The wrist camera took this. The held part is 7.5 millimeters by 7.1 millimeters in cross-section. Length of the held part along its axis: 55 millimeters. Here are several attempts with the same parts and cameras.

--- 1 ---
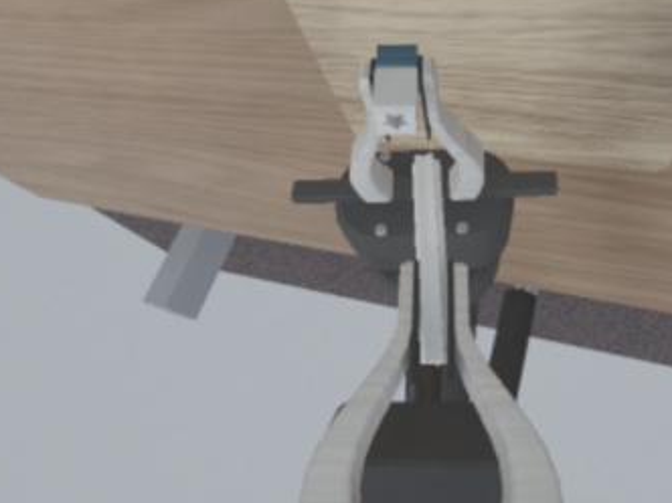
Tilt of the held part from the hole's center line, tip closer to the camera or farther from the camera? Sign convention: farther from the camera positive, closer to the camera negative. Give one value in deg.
0.2

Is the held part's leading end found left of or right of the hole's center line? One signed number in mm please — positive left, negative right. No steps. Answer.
-8.5

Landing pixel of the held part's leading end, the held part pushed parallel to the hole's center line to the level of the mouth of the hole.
[426, 125]

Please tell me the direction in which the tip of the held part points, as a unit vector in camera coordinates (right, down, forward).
[-0.05, -0.94, 0.35]

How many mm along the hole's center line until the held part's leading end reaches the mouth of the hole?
11.6 mm

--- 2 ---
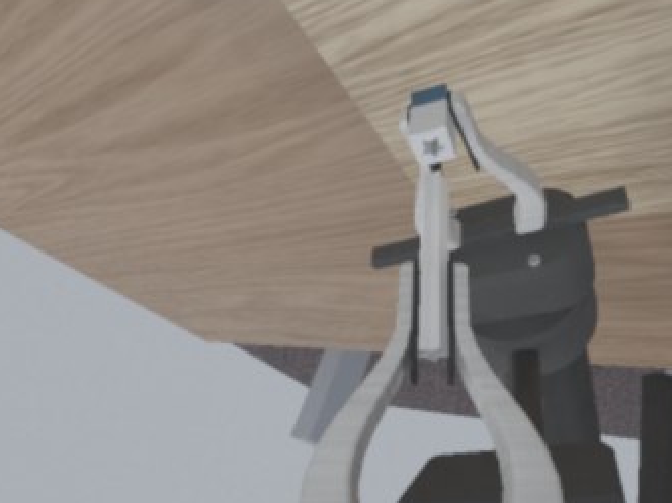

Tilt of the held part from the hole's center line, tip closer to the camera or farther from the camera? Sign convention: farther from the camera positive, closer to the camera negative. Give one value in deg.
0.0

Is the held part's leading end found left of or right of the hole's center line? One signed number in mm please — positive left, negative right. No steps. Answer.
-0.5

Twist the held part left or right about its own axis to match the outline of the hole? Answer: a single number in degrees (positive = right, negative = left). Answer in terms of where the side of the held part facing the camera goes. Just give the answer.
-7.1

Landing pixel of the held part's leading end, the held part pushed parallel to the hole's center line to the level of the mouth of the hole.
[434, 151]

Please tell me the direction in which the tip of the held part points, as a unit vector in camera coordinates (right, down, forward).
[0.01, -0.82, 0.57]

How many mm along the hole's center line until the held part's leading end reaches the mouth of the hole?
11.8 mm

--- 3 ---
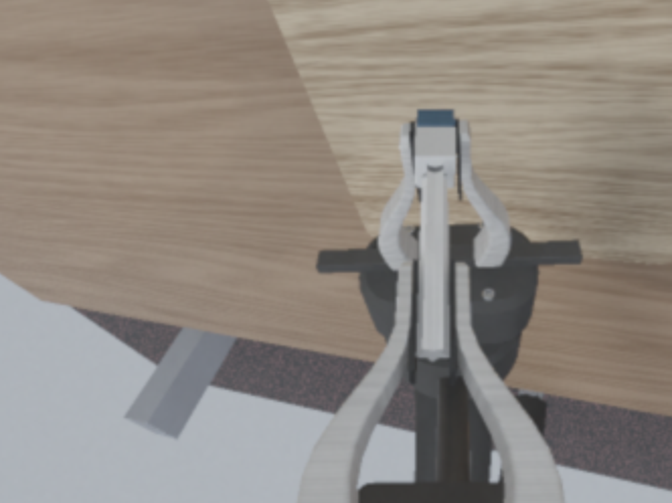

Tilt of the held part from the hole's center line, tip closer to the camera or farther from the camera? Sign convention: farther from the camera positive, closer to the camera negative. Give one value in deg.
0.0

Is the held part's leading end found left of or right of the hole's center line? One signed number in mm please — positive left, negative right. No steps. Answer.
0.0

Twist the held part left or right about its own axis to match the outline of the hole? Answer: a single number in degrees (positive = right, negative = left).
0.0

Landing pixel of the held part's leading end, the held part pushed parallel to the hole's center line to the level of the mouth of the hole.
[435, 173]

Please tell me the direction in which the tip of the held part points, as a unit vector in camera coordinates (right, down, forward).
[0.01, -0.82, 0.57]

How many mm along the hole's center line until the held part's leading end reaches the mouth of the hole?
2.1 mm

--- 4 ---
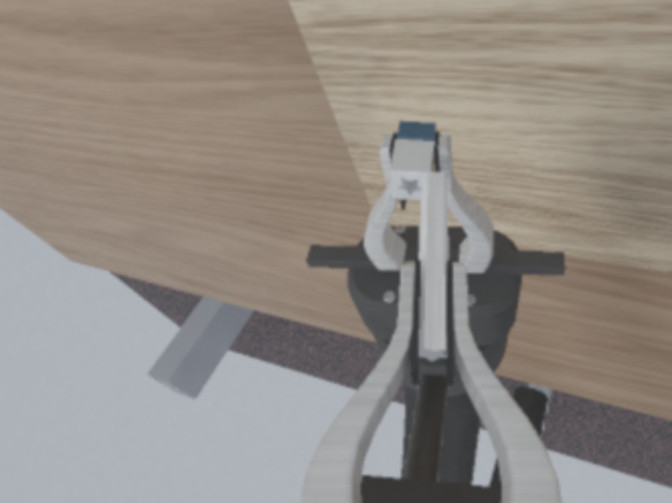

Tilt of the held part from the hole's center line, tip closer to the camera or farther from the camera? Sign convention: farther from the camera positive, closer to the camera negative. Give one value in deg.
2.9

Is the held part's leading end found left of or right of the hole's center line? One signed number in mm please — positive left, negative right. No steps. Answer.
-6.9

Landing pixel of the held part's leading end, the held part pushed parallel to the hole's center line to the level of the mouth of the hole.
[435, 177]

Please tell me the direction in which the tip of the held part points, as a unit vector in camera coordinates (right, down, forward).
[0.01, -0.82, 0.57]

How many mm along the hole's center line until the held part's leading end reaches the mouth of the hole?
0.5 mm

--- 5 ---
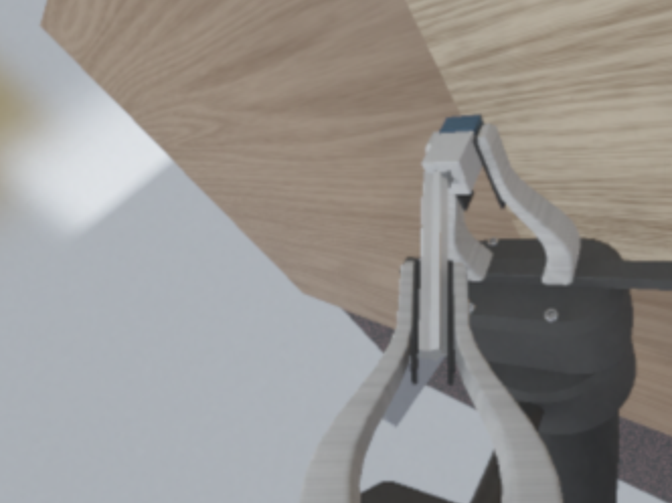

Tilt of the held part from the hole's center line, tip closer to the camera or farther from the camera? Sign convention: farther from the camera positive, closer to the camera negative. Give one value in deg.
7.2

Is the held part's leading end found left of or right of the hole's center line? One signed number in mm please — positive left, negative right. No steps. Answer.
3.1

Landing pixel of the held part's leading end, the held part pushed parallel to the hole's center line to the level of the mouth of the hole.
[436, 175]

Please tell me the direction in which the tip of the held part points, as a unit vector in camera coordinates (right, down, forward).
[0.01, -0.82, 0.57]

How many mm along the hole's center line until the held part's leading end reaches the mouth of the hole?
1.5 mm

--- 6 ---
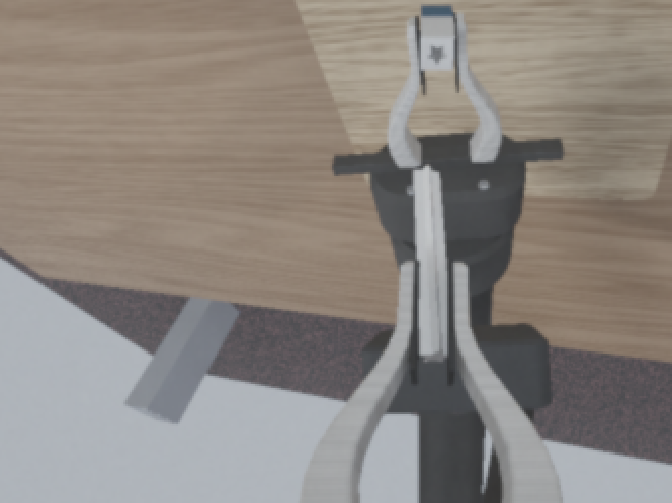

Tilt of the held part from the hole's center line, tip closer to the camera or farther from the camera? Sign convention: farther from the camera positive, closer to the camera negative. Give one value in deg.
-2.0

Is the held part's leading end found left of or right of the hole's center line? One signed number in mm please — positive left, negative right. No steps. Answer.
4.7

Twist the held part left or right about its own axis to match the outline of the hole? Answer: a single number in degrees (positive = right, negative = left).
24.2

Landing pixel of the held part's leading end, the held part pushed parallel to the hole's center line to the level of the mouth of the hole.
[424, 59]

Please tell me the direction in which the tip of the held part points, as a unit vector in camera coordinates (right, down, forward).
[-0.05, -0.85, 0.52]

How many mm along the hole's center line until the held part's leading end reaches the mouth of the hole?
57.0 mm

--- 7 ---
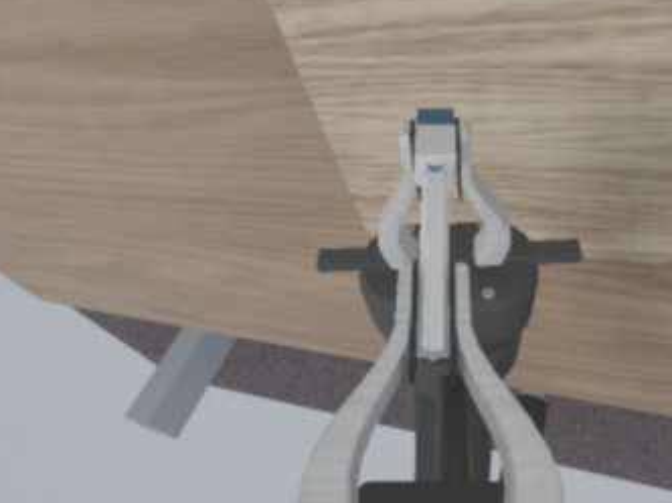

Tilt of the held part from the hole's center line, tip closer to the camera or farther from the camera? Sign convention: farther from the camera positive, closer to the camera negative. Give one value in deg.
0.0

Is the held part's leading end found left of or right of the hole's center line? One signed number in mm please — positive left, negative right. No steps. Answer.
0.0

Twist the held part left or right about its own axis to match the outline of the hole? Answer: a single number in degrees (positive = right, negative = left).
0.0

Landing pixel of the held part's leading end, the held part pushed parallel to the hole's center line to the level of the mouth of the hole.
[435, 172]

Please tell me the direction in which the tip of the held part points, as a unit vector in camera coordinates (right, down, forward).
[0.01, -0.82, 0.57]

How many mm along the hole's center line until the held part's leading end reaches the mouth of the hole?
2.7 mm
